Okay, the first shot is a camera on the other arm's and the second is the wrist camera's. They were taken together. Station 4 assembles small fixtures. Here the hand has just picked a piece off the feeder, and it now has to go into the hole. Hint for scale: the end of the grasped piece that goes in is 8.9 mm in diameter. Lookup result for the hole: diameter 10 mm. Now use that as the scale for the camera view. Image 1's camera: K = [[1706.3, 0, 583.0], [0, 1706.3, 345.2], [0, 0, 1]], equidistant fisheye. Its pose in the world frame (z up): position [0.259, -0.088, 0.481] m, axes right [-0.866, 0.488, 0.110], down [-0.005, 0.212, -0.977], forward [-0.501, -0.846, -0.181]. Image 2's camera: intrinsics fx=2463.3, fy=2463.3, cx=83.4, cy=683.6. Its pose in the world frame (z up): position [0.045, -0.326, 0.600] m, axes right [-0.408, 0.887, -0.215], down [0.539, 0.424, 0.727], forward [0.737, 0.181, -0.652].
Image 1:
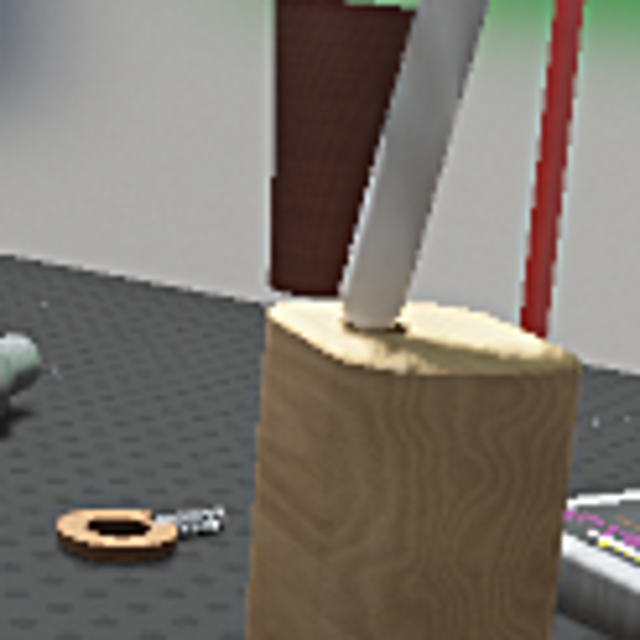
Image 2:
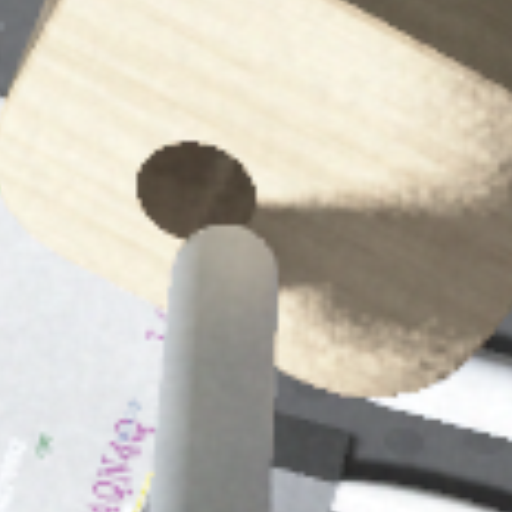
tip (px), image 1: (364, 329)
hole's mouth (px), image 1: (375, 325)
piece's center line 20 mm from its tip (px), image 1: (403, 185)
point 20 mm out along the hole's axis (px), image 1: (388, 179)
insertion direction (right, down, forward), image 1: [-0.11, 0.98, 0.18]
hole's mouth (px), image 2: (196, 193)
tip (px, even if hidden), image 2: (226, 250)
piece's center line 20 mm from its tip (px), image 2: (216, 393)
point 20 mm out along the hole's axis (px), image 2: (147, 350)
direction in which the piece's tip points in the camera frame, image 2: [0.08, -0.68, 0.73]
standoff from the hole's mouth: 0.3 mm
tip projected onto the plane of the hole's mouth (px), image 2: (226, 248)
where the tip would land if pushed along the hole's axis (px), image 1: (364, 331)
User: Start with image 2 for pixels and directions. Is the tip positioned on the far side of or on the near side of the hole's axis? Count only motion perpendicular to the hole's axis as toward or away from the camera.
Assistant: far side
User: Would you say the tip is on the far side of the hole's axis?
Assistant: yes
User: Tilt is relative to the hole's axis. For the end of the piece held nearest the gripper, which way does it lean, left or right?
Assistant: right
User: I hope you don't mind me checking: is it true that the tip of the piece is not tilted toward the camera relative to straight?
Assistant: Yes
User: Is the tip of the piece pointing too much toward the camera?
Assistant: No
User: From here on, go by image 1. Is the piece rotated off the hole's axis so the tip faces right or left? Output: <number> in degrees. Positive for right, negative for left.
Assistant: -10
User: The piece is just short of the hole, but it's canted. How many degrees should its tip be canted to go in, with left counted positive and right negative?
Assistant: -10°
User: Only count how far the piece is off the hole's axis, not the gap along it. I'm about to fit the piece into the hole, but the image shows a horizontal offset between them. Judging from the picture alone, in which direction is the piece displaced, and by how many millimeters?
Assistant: Left, 1.4 mm.
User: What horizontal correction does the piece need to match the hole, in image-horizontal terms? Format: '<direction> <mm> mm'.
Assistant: right 1.4 mm
